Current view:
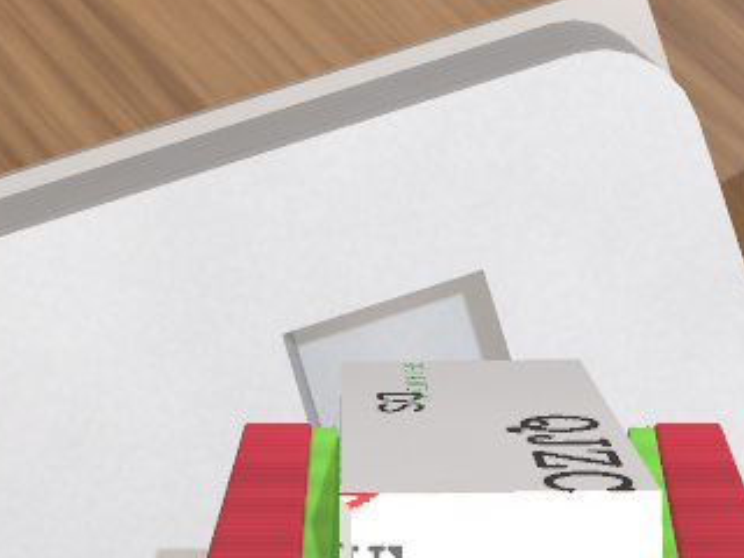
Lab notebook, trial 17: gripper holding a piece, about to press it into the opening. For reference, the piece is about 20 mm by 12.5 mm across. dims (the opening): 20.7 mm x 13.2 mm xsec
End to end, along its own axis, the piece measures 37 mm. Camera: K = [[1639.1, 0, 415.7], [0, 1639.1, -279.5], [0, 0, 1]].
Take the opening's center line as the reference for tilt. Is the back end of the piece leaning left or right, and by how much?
Right, 3°
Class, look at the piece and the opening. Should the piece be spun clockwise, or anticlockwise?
anticlockwise
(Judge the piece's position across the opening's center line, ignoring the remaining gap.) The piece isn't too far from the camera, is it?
No, it isn't.
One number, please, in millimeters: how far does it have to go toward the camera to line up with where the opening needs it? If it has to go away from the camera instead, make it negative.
-1.4 mm
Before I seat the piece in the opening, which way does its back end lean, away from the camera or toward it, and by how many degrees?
Toward the camera, by 4 degrees.
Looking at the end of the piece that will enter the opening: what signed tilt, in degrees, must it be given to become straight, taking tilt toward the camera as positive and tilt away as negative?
4°
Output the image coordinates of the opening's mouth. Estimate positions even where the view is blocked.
(402, 367)
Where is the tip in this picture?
(460, 437)
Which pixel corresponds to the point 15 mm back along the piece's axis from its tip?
(474, 493)
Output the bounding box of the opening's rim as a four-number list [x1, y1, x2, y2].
[281, 269, 524, 467]
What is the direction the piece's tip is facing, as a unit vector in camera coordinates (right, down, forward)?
[-0.05, 0.15, 0.99]
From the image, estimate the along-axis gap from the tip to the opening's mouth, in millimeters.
24.0
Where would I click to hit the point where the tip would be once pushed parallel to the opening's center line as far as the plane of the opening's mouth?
(453, 351)
